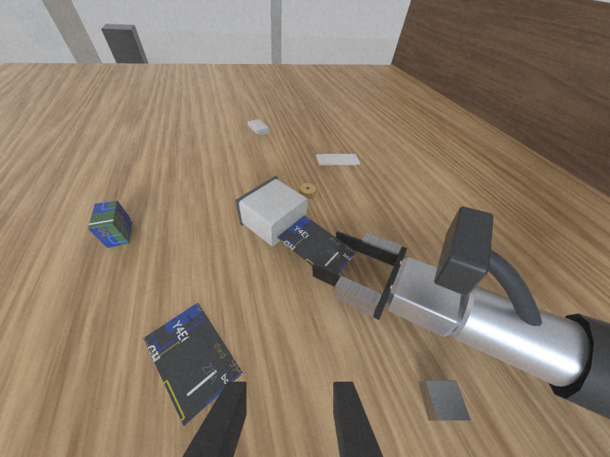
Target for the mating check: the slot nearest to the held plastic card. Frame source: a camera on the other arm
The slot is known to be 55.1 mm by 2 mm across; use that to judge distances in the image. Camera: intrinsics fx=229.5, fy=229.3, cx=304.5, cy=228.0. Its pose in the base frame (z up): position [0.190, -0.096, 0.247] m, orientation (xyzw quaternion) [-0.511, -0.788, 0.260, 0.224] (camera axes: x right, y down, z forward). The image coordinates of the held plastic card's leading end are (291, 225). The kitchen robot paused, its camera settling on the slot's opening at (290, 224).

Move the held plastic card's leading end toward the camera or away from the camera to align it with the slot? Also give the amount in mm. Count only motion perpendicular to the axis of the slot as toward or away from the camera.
Can't tell exactly from this view: somewhere between 12.0 mm toward and 2.0 mm away. A closer look or another angle would help.
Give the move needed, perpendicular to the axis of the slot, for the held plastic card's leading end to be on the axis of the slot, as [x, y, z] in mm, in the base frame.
[0.0, 0.0, 1.3]
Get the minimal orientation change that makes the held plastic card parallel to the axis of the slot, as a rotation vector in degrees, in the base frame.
[2, -1, 0]
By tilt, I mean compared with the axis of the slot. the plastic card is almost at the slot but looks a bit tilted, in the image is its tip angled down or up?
its tip is angled up.
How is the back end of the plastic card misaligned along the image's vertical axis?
Tilted down
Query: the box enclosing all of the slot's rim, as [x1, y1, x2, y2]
[275, 213, 303, 236]
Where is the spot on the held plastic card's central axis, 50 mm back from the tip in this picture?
(321, 248)
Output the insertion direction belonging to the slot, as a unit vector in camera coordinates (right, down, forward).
[-0.76, -0.54, 0.36]
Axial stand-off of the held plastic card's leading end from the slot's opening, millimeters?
1.8 mm
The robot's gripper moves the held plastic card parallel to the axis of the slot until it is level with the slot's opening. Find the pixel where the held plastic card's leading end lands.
(290, 224)
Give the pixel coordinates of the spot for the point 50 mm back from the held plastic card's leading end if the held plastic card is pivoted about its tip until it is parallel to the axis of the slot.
(321, 247)
